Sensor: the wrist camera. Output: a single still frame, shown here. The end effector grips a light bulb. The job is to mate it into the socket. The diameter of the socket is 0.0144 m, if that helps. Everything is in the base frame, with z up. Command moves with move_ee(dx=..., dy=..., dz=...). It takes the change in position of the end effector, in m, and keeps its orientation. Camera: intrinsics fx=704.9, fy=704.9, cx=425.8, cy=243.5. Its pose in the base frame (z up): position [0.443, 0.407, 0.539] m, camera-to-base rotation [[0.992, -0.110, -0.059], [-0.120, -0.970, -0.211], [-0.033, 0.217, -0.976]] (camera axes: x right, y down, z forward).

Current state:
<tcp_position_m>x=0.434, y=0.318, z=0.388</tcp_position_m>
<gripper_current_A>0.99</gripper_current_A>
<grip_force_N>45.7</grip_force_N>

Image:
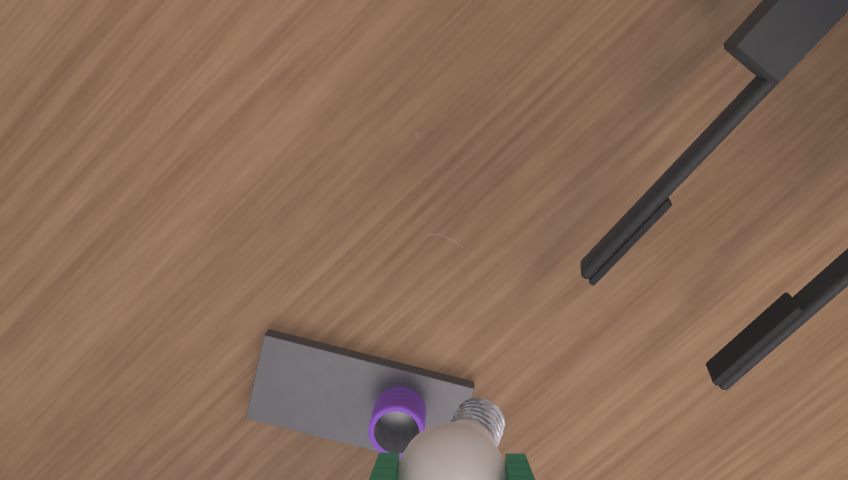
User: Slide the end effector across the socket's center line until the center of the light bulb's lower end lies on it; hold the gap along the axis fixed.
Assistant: move_ee(dx=-0.027, dy=-0.015, dz=0.000)
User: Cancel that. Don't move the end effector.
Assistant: move_ee(dx=0.000, dy=0.000, dz=0.000)
